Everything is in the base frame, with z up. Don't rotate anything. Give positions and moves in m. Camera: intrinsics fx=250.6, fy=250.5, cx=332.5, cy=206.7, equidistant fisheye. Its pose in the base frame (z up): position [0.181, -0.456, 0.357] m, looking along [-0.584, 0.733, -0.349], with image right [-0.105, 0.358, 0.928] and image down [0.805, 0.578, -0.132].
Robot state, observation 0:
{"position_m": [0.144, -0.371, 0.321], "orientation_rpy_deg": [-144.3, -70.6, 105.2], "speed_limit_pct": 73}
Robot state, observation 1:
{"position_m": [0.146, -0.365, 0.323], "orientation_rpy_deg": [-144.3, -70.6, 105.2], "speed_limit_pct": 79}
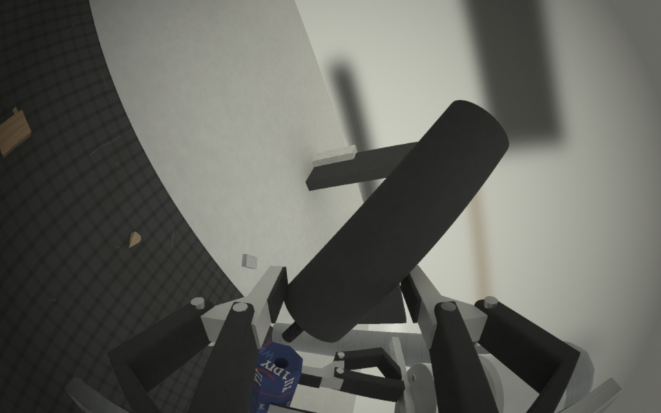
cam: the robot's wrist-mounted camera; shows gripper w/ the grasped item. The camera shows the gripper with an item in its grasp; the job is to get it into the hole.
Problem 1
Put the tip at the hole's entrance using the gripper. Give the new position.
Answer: [0.158, -0.356, 0.317]
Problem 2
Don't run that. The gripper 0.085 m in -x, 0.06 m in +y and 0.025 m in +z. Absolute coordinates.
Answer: [0.061, -0.305, 0.348]
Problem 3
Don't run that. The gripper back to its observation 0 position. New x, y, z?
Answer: [0.144, -0.371, 0.321]
